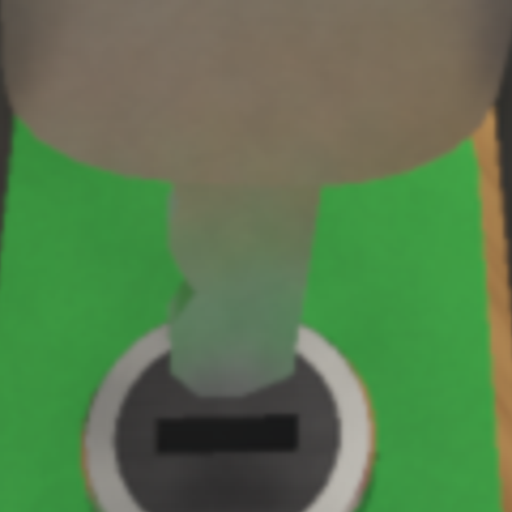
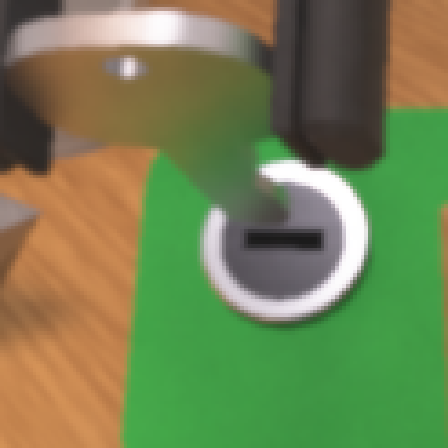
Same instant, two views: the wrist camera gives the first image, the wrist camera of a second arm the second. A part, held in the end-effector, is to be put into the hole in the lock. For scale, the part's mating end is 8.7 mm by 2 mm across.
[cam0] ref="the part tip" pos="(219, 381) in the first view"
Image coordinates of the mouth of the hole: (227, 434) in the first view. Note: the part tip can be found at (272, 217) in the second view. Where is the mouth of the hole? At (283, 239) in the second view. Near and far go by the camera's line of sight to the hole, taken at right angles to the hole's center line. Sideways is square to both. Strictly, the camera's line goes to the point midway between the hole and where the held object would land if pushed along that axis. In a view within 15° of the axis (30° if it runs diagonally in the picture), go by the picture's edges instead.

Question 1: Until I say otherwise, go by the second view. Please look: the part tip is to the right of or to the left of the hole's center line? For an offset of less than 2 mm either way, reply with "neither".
neither
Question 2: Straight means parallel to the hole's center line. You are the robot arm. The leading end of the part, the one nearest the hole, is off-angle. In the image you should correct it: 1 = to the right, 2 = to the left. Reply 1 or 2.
2
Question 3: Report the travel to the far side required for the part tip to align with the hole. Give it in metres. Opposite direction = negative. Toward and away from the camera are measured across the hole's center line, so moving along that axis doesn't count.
-0.0001
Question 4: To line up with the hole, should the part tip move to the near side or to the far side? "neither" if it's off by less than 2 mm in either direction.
neither
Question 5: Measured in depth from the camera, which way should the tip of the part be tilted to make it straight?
Away from the camera
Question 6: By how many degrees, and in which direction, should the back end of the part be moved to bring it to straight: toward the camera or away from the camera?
4°, toward the camera
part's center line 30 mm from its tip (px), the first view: (247, 110)
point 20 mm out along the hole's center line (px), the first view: (208, 275)
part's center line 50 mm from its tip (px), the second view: (107, 30)
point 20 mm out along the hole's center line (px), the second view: (249, 179)
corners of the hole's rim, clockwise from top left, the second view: (244, 228), (325, 229), (323, 250), (242, 250)
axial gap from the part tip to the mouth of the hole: 0.0075 m
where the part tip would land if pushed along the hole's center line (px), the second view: (285, 238)
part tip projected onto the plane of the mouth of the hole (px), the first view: (225, 436)
